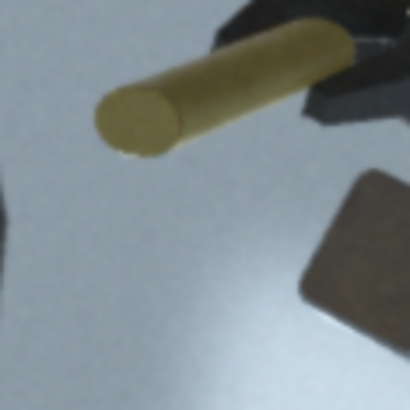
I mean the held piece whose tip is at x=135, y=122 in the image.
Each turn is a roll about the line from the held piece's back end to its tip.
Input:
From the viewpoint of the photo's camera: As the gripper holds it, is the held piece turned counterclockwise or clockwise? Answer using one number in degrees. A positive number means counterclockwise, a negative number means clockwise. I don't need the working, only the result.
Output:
29.9
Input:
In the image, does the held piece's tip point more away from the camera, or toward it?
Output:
toward
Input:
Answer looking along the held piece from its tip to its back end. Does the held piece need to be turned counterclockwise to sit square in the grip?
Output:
no
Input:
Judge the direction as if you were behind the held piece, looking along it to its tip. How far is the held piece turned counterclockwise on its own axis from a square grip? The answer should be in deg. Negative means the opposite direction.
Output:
-29.9
